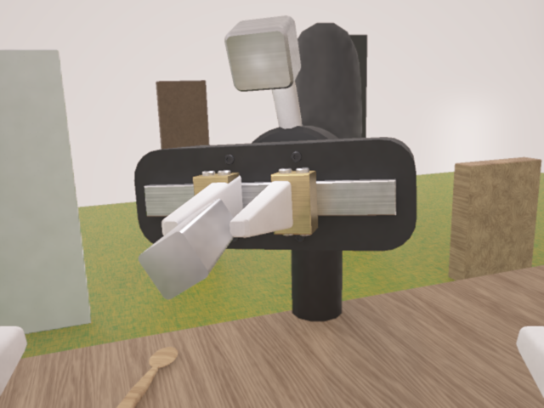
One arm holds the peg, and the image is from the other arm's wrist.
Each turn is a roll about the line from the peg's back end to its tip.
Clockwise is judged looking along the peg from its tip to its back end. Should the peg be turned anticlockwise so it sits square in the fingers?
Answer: no

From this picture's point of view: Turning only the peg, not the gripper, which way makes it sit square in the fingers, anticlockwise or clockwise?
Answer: clockwise

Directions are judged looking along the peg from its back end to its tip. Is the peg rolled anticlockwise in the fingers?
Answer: no

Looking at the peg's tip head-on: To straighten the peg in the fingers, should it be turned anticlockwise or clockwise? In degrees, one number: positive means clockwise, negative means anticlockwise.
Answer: +29
